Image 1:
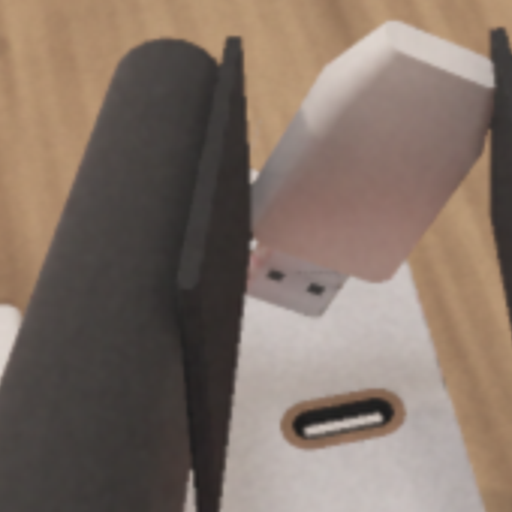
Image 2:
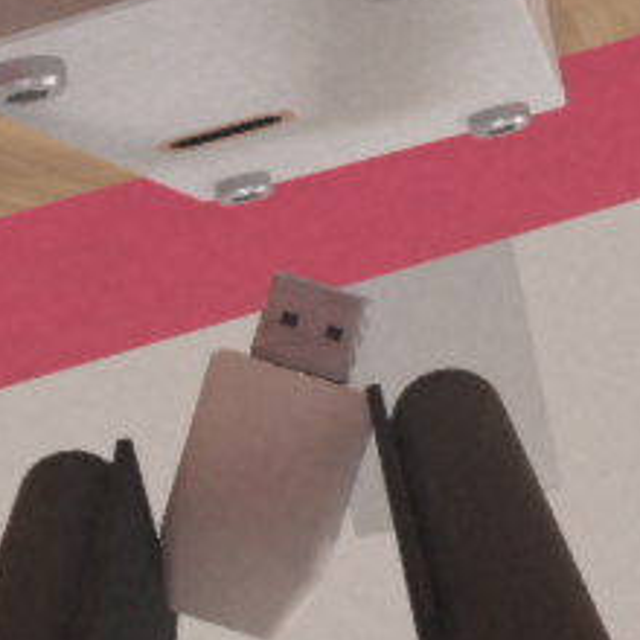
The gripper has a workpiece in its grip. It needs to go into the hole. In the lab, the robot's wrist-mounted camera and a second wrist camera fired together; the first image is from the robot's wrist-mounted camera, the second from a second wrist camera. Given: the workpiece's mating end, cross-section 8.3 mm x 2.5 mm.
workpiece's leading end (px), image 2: (324, 285)
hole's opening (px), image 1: (343, 418)
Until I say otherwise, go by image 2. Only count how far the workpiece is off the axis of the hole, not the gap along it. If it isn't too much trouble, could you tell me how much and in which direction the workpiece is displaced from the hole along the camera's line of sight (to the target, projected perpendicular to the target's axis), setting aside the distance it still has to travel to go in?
3 mm away from the camera
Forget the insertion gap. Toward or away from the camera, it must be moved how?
Toward the camera
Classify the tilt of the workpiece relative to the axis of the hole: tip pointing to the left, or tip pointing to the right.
right
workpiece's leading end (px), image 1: (278, 298)
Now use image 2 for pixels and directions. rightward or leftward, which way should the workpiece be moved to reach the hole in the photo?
leftward
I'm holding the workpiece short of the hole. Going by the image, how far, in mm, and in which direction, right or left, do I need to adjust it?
5 mm, left
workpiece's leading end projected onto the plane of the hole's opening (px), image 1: (286, 390)
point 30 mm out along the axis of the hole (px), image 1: (329, 178)
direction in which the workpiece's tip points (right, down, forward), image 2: [0.29, -0.95, -0.15]
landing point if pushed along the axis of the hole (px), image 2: (291, 126)
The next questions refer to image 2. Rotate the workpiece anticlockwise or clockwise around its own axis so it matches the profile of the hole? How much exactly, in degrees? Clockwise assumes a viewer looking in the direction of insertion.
10.9° anticlockwise
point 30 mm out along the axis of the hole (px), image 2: (306, 517)
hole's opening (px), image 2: (225, 132)
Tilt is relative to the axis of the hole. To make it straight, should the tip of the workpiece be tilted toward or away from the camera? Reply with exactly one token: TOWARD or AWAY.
AWAY
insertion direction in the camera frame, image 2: [-0.21, -0.98, -0.03]
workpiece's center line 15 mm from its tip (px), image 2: (268, 468)
